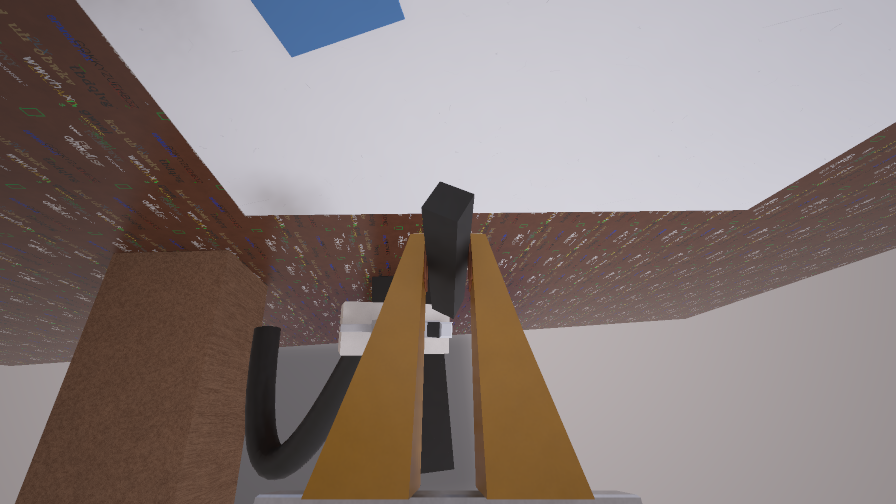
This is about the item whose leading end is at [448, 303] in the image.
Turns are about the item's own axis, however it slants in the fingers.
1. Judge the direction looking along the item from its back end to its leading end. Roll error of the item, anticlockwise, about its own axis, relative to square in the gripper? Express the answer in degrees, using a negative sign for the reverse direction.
-27

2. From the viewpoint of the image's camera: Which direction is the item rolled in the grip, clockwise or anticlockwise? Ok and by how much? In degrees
27° clockwise

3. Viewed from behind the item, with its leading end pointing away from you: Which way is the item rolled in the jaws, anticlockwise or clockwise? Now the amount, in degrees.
27° clockwise

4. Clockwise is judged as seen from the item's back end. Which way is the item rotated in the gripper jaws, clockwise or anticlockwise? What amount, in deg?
27° clockwise
